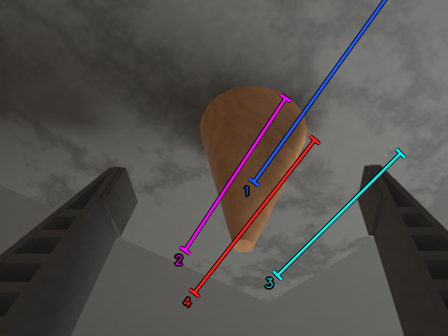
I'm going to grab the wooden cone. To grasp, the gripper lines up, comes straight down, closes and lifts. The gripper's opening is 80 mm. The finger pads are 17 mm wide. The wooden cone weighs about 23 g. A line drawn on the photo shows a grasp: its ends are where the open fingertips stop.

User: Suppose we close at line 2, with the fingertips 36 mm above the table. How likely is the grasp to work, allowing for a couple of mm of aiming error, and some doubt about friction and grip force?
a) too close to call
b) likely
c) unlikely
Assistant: b
